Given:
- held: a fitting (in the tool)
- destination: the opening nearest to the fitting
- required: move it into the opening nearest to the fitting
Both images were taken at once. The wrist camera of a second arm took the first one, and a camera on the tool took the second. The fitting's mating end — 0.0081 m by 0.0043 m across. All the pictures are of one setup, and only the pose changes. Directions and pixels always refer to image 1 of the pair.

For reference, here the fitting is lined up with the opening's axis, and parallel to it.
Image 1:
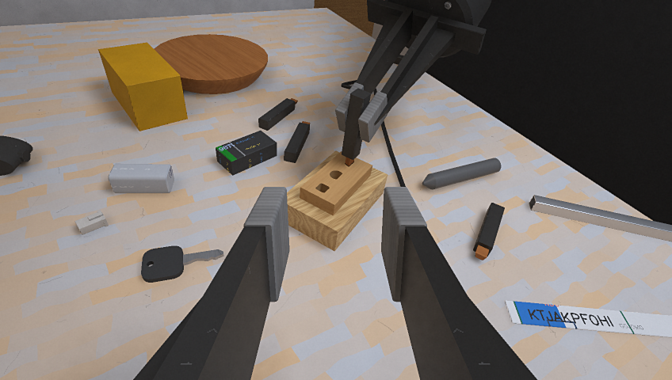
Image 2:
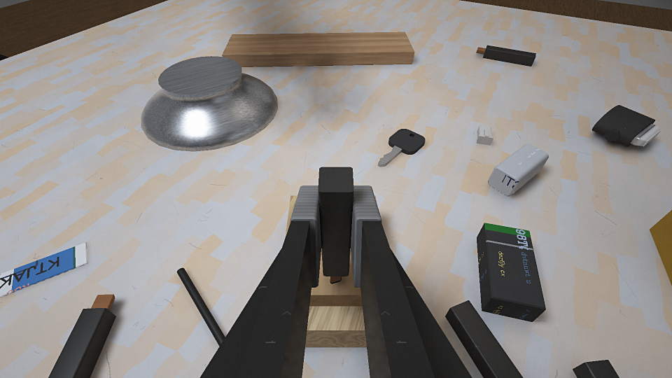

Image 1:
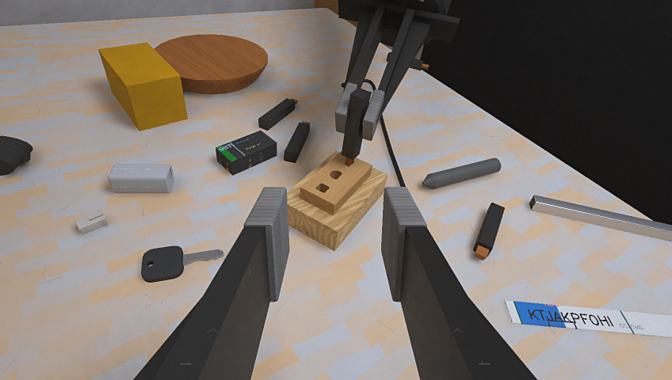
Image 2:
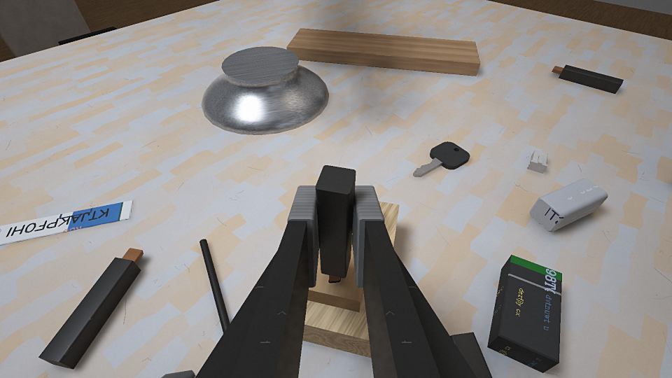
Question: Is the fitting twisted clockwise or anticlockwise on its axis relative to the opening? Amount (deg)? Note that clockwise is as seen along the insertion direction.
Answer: 0°
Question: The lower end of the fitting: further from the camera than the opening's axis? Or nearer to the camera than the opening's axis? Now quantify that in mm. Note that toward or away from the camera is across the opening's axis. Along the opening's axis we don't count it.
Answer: 0.1 mm nearer
